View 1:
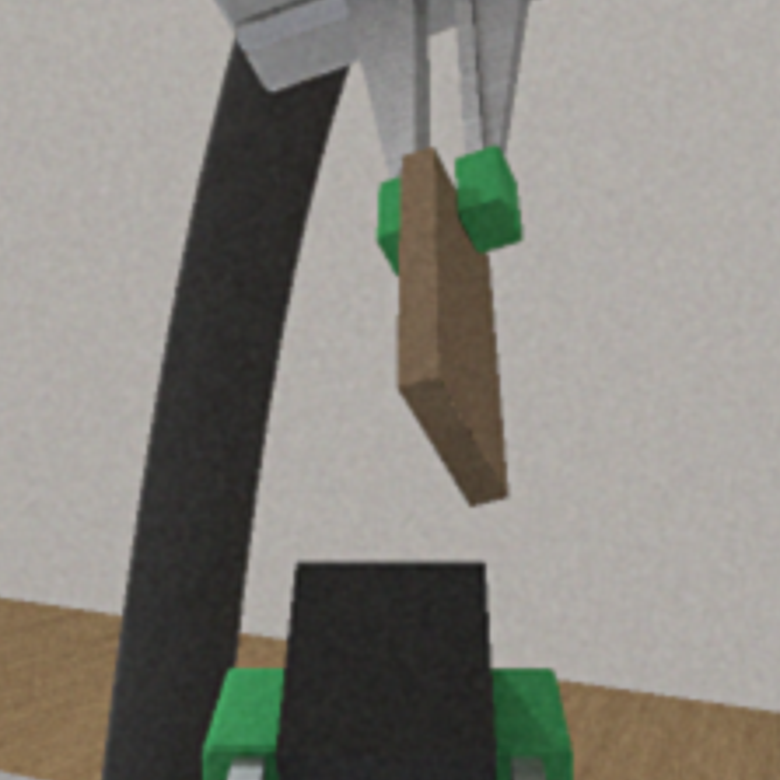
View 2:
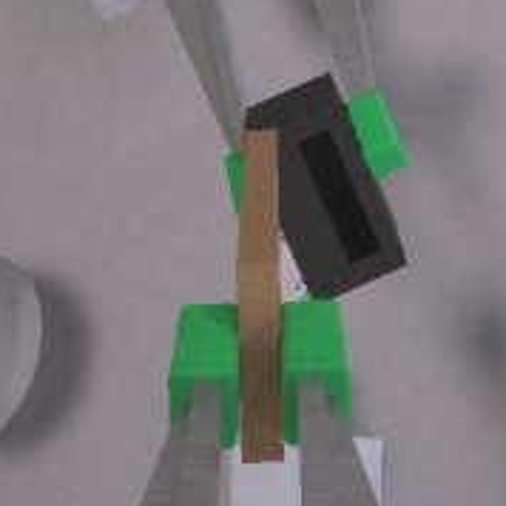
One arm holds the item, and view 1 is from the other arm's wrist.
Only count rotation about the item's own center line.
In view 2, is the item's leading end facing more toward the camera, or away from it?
away
